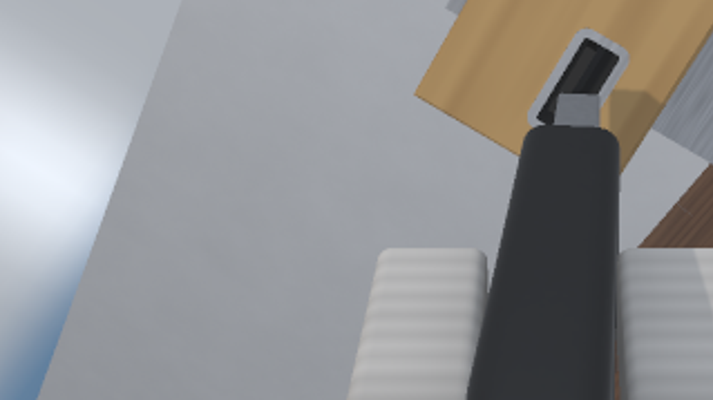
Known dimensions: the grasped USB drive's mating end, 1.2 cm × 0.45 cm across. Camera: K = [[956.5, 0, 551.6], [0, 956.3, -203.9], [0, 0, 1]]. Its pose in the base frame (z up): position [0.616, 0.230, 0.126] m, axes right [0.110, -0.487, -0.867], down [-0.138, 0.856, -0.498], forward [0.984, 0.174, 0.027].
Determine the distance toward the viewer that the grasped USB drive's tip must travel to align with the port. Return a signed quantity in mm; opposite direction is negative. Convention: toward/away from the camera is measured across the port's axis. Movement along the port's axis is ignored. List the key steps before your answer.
Tip at (579, 143), port at (577, 88)
Gap along the axis ≈ 9.7 mm
Pushed straight in, it lands at (586, 102)
Its miss has a component of 11.9 px away from the viewer
Scale that way ≈ 7.82 px/mm
Offset = 11.9 / 7.82 = 1.5 mm
Answer: 1.5
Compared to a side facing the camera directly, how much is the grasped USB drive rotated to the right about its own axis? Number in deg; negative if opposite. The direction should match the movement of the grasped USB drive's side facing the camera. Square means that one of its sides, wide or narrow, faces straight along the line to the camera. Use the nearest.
-6
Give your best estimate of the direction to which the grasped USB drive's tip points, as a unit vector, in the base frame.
[1.00, -0.02, 0.04]
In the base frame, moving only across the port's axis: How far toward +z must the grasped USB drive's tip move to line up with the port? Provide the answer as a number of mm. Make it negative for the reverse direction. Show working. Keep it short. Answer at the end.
Move to the right ≈ -1.3 mm, along [-0.01, -0.33, -0.94]
Move away from the viewer ≈ -1.5 mm, along [0.02, 0.94, -0.33]
z: -1.3 × -0.94 + -1.5 × -0.33 = 1.7 mm
Answer: 1.7
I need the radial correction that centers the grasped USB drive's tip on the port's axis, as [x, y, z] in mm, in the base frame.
[0.0, -1.0, 1.8]
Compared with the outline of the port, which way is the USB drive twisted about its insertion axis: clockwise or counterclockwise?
It's twisted counterclockwise.
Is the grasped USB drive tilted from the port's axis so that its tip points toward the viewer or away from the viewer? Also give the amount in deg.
toward, 1°
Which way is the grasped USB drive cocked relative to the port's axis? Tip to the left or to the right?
left
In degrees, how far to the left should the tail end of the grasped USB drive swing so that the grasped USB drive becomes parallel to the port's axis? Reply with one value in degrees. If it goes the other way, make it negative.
2
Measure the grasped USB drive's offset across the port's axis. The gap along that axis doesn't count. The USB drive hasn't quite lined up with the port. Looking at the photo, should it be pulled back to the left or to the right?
It should be pulled back to the left.
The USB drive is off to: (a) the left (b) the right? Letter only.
b
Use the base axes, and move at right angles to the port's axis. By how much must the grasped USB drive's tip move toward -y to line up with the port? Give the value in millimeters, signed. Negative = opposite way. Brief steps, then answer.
Move to the right ≈ -1.3 mm, along [-0.01, -0.33, -0.94]
Move away from the viewer ≈ -1.5 mm, along [0.02, 0.94, -0.33]
y: -1.3 × -0.33 + -1.5 × 0.94 = -1.0 mm
Answer: 1.0
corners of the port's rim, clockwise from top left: (585, 36), (621, 56), (570, 138), (535, 118)
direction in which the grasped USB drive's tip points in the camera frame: [0.09, -0.18, 0.98]
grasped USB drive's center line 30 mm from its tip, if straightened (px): (543, 340)
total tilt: 2°
